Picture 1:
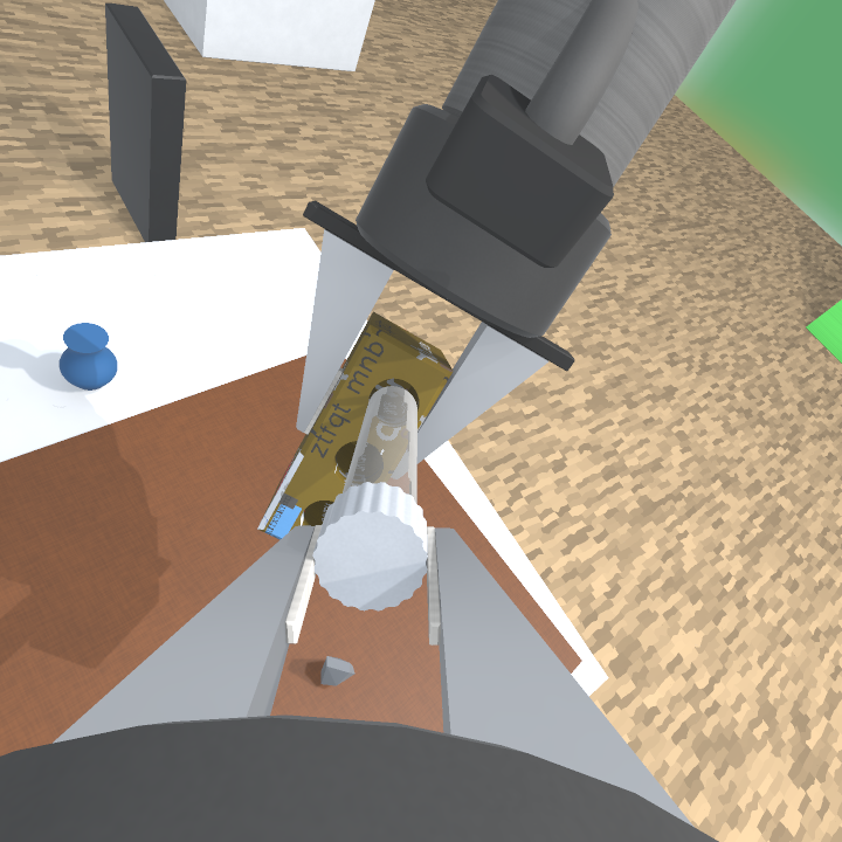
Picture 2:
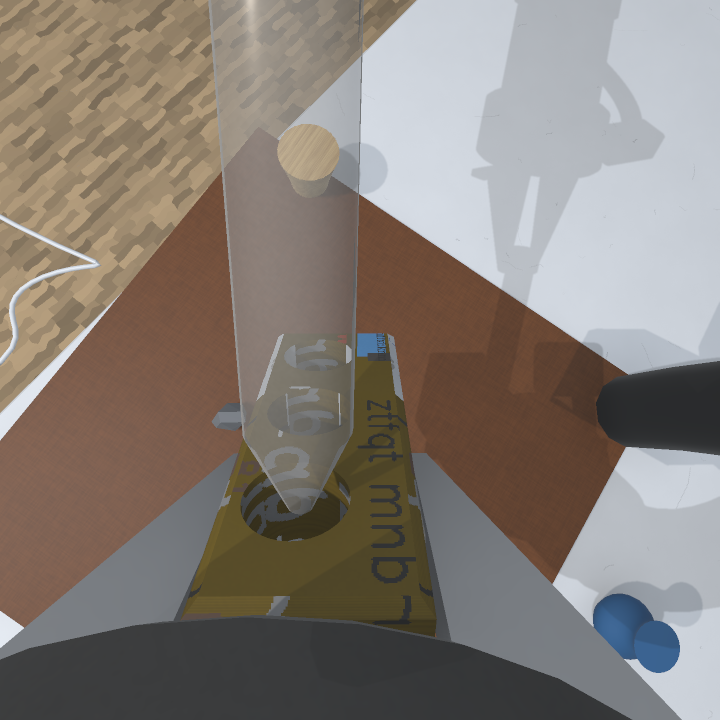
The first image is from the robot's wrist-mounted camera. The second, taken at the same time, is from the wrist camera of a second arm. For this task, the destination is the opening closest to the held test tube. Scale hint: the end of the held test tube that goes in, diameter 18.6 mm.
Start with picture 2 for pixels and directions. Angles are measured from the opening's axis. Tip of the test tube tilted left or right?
Left
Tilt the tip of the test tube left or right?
Right
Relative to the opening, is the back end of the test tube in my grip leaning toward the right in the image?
Yes
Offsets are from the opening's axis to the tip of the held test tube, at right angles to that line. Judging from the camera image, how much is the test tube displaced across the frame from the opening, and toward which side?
0.7 mm toward the right
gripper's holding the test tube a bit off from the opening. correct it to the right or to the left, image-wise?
to the left
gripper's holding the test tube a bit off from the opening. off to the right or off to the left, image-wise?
to the right
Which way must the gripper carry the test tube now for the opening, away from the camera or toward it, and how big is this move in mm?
Away from the camera, 2.5 mm.
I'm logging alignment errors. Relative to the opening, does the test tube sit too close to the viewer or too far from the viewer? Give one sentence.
It sits too close to the viewer.
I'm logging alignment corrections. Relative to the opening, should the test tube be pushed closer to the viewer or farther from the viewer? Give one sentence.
It should be pushed farther from the viewer.
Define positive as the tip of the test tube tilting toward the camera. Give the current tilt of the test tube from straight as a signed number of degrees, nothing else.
4
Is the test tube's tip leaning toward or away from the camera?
It's leaning toward the camera.
